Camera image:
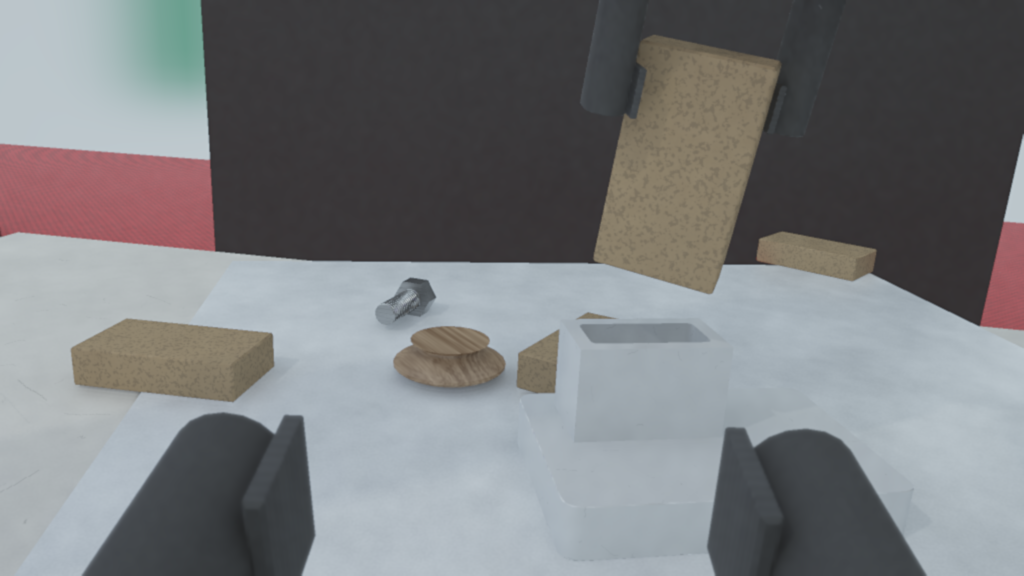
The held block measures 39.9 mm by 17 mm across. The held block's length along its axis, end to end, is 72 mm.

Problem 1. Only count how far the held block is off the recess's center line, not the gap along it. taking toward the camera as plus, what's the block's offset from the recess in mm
+6.6 mm
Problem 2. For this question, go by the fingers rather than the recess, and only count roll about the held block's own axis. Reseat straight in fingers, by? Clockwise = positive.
-30°
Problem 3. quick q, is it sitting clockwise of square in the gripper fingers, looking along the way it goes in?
yes
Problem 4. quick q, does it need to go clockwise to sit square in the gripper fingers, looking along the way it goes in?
no
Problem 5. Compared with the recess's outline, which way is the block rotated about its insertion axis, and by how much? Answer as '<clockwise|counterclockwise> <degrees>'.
clockwise 30
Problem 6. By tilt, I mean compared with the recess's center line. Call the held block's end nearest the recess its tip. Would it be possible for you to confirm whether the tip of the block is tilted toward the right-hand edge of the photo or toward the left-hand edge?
It is tilted toward the left-hand edge.
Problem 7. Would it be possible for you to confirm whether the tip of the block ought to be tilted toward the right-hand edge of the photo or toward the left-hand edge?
It ought to be tilted toward the right-hand edge.
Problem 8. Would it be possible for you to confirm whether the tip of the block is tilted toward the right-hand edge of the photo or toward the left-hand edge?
It is tilted toward the left-hand edge.
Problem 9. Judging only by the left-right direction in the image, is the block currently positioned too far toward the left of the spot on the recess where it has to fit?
No
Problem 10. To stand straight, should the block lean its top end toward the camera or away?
away
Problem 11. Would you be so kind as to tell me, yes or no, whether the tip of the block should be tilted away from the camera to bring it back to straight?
No
